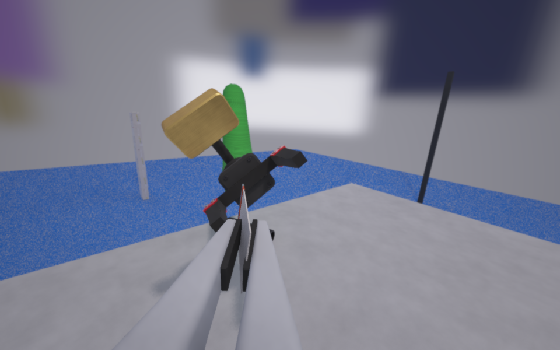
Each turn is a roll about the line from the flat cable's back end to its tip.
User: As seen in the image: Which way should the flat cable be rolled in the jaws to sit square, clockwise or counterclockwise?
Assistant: counterclockwise
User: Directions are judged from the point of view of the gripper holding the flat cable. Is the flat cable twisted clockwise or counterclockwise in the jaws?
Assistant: clockwise
